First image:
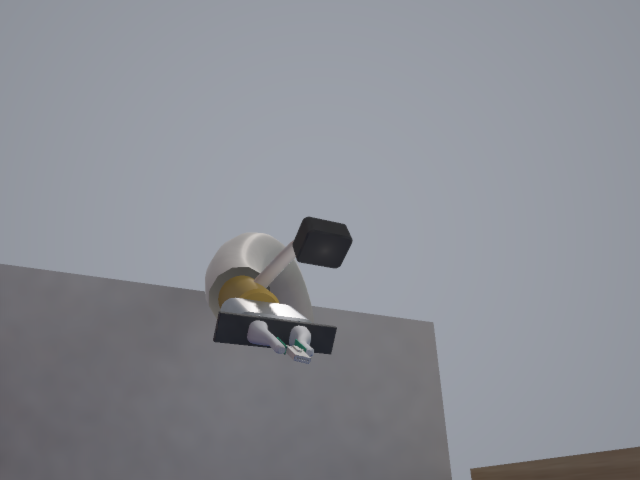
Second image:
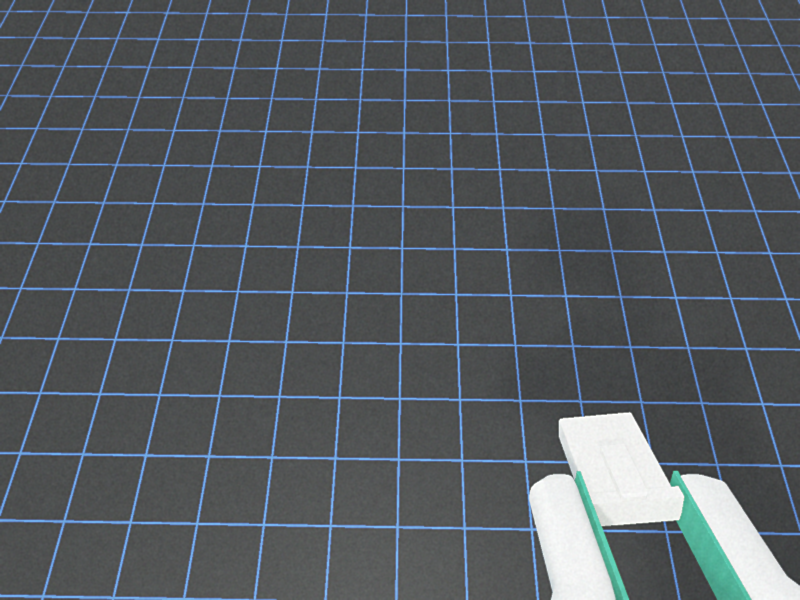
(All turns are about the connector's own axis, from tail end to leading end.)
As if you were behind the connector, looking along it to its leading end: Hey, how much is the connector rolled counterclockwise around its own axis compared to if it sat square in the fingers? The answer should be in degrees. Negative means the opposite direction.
7

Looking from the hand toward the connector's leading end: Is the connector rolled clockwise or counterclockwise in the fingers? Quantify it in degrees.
counterclockwise, 7°

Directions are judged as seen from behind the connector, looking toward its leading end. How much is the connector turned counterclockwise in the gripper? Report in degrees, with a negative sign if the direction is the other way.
7

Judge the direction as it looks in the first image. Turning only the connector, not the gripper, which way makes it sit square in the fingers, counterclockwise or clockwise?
counterclockwise
